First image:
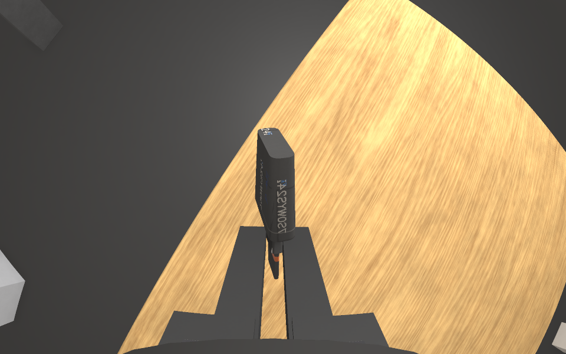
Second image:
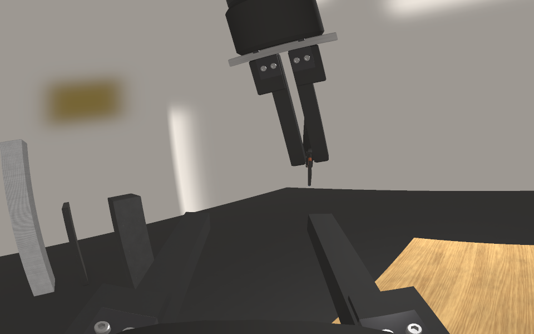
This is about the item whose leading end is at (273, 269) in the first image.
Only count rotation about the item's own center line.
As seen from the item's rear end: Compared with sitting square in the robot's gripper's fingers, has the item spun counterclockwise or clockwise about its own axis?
counterclockwise
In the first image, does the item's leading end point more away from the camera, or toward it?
away
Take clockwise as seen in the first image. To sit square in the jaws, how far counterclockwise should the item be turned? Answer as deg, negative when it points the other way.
-15
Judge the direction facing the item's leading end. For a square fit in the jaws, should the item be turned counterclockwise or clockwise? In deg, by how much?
counterclockwise, 15°
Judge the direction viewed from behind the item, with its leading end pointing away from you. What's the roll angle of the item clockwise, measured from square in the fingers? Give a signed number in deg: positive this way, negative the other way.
-15
